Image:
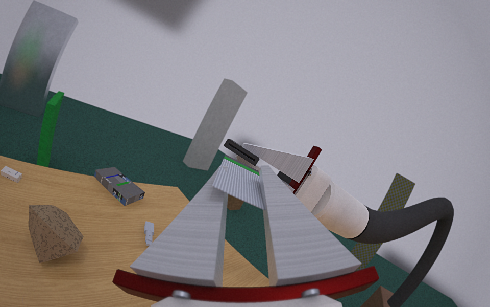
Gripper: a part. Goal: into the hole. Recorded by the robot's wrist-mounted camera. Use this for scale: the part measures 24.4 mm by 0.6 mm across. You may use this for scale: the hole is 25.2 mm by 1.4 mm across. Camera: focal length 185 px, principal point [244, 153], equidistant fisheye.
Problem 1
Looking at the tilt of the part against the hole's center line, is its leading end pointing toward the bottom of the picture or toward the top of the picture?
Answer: Up

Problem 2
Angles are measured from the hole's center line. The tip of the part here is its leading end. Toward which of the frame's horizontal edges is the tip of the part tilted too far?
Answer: Toward the top edge

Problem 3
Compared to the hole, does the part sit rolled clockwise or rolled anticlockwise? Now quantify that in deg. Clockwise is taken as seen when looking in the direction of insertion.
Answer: Anticlockwise, 5 degrees

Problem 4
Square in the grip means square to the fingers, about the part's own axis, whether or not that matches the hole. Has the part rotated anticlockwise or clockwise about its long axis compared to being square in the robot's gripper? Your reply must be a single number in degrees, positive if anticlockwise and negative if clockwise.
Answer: -28

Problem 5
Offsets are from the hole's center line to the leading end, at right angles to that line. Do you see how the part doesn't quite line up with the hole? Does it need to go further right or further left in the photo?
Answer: It needs to go further left.

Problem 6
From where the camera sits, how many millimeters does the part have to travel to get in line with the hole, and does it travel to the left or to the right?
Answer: 1.7 mm, to the left

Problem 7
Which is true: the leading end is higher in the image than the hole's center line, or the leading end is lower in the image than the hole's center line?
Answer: Lower

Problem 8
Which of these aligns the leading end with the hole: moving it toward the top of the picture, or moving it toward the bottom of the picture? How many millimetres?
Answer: Up, 6.0 mm
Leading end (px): [241, 163]
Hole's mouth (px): [241, 152]
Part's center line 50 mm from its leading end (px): [240, 196]
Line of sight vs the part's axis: 16 degrees
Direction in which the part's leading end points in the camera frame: [-0.01, -0.22, 0.98]

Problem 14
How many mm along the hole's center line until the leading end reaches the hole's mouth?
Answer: Can't tell exactly from nearly end-on: about 25 to 41 mm. A side view would help.
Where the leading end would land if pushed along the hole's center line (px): [243, 159]
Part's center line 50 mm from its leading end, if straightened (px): [236, 175]
